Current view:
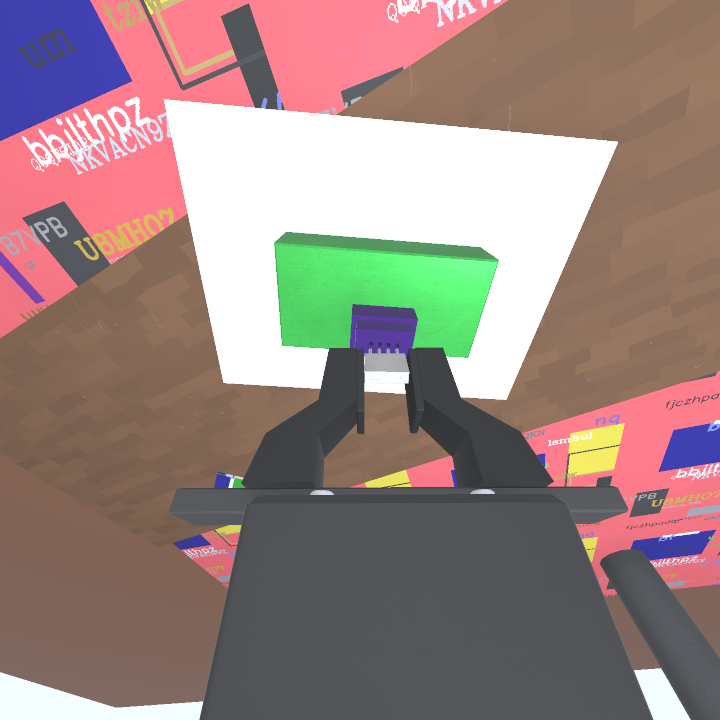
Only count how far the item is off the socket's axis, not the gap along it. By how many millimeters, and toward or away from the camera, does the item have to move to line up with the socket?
2.2 mm toward the camera.
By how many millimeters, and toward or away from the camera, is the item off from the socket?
2.2 mm away from the camera.
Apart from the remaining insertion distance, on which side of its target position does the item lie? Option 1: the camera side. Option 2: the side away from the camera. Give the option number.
2
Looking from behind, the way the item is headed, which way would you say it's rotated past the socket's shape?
Counterclockwise.
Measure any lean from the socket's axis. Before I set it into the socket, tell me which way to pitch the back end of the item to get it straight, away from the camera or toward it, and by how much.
Away from the camera by 5°
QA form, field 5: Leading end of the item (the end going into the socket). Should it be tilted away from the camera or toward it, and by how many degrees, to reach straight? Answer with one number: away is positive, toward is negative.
-5°
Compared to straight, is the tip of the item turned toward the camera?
No
